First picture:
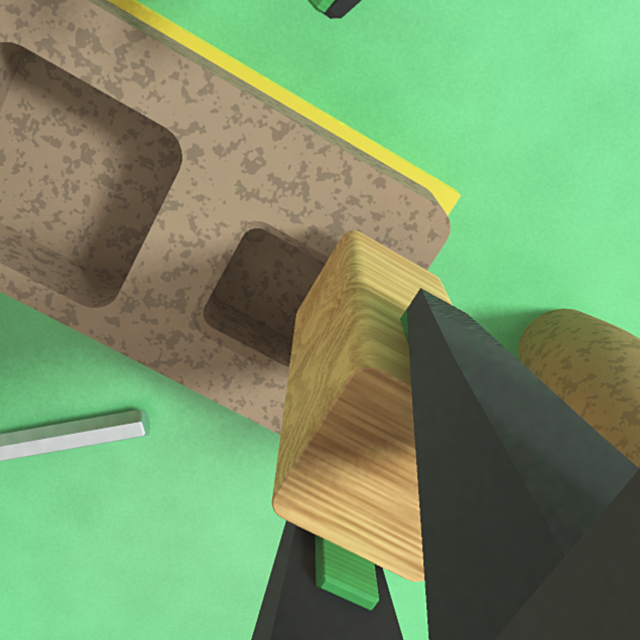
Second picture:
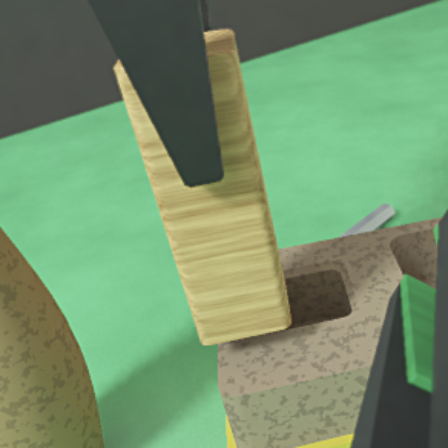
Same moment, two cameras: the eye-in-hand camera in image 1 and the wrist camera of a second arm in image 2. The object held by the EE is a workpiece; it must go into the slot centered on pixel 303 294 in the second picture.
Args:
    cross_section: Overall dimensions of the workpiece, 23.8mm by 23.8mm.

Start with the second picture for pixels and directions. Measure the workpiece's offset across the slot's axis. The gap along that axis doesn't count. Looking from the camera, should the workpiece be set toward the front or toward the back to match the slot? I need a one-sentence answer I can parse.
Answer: It should be set toward the back.
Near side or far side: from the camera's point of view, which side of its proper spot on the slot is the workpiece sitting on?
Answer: Near side
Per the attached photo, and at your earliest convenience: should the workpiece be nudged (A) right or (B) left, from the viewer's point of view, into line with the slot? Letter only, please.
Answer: A
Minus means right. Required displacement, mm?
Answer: -17 mm
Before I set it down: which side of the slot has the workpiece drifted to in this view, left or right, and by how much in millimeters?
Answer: Left, 17 millimeters
